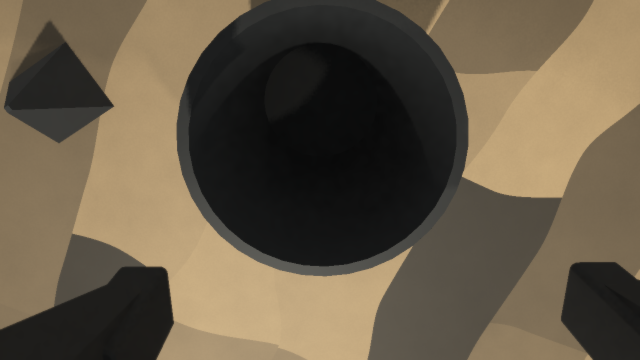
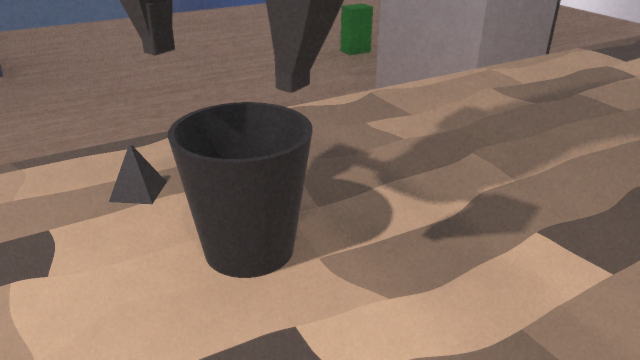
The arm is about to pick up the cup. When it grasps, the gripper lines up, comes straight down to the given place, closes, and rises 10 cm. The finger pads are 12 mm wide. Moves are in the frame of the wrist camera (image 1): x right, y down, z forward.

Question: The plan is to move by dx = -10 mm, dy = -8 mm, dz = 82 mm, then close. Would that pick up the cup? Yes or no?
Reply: No

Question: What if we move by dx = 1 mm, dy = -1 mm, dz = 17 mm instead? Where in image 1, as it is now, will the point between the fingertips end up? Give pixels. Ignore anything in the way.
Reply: (365, 272)

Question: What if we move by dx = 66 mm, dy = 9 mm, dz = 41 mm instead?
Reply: (573, 291)

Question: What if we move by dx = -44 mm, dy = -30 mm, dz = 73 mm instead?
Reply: (227, 165)

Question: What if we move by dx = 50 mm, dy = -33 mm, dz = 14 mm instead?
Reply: (568, 145)

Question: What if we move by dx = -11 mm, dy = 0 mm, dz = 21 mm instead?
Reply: (315, 274)

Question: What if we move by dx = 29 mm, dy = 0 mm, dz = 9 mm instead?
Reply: (488, 285)
